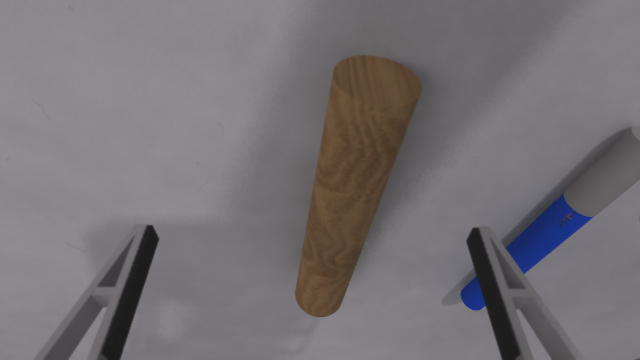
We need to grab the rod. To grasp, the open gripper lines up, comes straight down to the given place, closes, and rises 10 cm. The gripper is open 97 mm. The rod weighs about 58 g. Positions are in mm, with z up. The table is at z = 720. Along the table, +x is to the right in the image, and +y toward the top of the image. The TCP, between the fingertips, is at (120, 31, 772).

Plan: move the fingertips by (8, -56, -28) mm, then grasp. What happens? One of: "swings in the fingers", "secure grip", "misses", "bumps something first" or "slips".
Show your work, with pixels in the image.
Open fingertips: (227, 251) and (437, 253)
Their height above the table: 25 mm
Way in: clear.
The fingers overlap it by 4 mm from their tips.
They meet a corner or a slope.
That's too steep for friction to hold.
Answer: slips
